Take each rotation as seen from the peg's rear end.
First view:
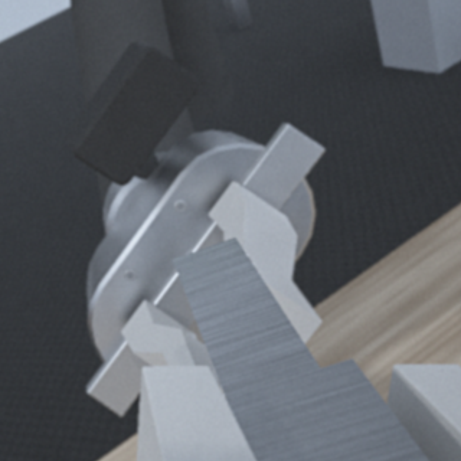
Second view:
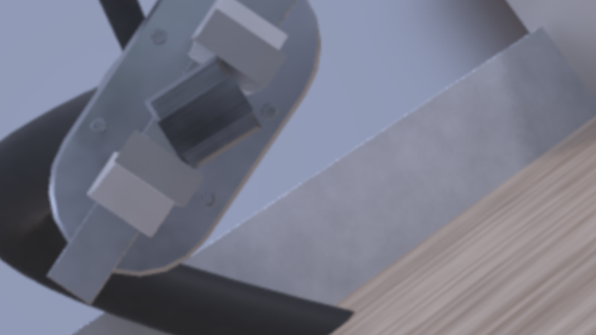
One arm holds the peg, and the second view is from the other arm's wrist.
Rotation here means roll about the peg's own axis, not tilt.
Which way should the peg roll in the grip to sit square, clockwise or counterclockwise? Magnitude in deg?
23.7° clockwise
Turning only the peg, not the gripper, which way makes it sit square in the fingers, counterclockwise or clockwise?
Clockwise
